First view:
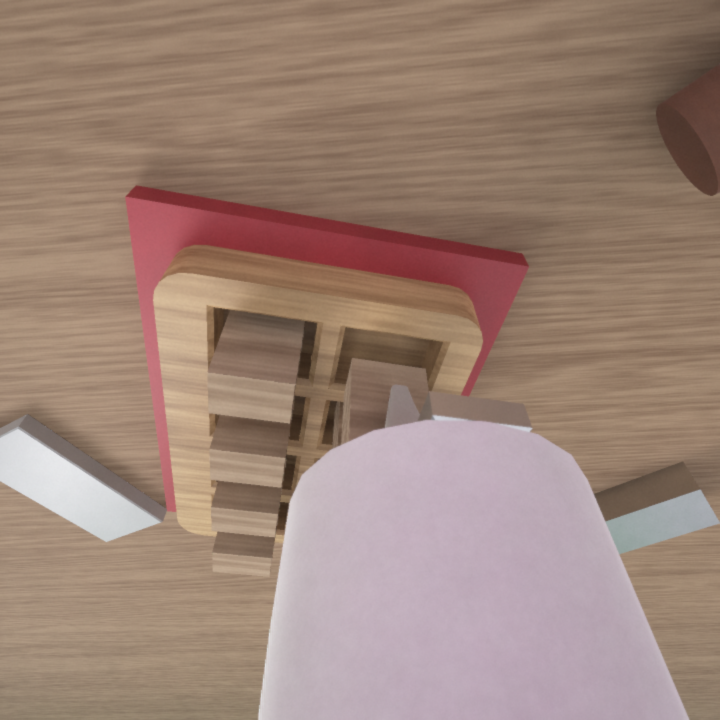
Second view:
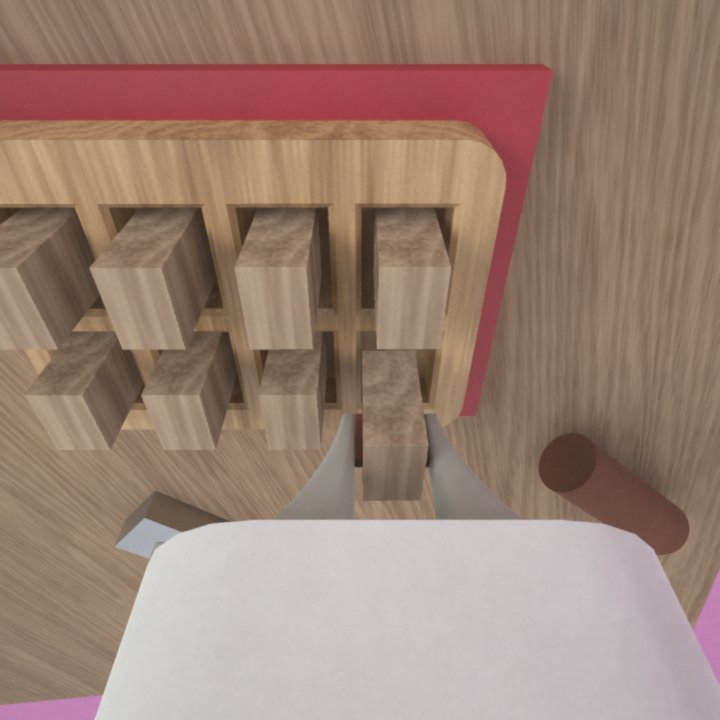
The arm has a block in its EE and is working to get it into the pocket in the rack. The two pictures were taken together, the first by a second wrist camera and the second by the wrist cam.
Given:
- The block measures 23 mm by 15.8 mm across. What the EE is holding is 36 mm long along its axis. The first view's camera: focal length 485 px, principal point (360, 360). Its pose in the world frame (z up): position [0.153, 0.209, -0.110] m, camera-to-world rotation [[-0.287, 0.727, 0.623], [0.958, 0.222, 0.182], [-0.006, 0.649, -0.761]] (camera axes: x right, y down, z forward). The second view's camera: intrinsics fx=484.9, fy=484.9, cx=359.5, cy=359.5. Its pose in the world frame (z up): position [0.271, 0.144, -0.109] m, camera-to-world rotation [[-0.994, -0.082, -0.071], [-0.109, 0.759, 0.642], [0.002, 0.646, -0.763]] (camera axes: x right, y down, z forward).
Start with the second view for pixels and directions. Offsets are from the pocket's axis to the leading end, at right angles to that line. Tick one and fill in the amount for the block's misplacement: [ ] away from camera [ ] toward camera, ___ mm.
Toward camera, 1 mm
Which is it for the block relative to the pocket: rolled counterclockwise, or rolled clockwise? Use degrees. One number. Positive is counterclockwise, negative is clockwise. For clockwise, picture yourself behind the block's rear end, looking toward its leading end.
0
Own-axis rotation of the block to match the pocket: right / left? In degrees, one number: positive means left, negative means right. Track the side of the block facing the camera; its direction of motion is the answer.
0
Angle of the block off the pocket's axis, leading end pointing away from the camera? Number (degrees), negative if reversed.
0
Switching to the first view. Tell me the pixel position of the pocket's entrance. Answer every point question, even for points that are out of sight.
(386, 366)
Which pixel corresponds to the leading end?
(383, 381)
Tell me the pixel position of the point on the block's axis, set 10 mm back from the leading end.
(384, 404)
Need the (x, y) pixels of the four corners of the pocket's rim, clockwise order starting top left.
(345, 330), (444, 345), (423, 398), (333, 386)
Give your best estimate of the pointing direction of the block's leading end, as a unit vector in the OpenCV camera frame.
[0.01, -0.65, 0.76]
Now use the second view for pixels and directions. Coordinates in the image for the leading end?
(387, 379)
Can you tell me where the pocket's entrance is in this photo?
(397, 372)
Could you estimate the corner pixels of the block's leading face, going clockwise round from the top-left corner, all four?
(362, 351), (414, 350), (409, 405), (362, 405)
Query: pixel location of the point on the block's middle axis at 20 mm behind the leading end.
(390, 426)
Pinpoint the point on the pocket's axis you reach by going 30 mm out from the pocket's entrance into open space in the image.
(404, 446)
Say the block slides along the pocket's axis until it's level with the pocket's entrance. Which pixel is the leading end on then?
(386, 372)
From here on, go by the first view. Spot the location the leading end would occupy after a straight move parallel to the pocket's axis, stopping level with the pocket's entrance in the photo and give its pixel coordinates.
(383, 374)
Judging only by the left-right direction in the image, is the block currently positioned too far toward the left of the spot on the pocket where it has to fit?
Yes
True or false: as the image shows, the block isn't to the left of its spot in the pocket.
False
